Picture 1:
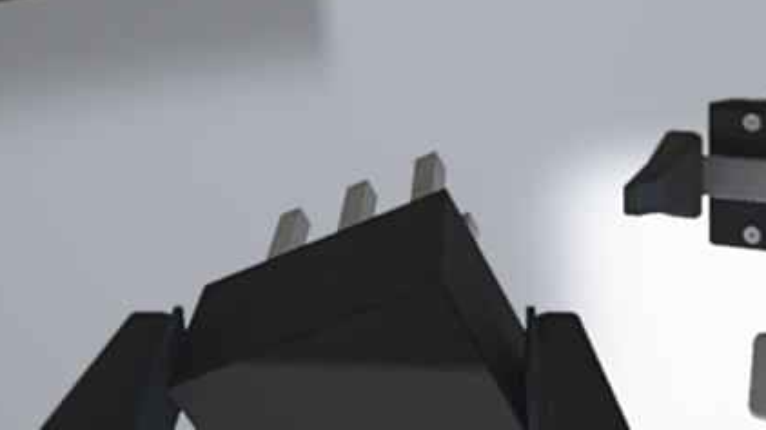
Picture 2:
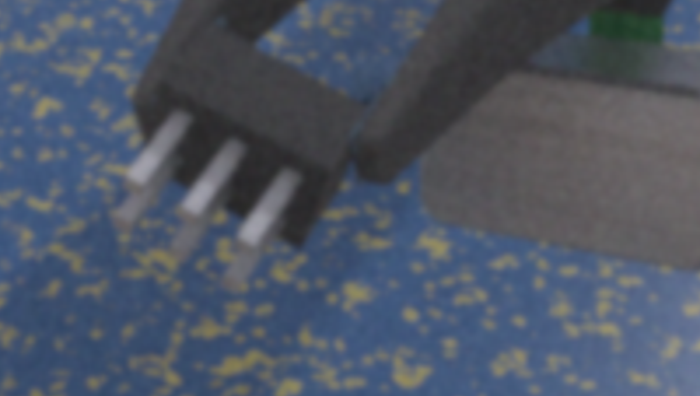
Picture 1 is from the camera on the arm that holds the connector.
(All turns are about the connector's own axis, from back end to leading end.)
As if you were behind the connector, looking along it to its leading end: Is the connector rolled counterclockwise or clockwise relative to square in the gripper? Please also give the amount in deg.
counterclockwise, 26°
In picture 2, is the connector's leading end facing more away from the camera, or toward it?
toward
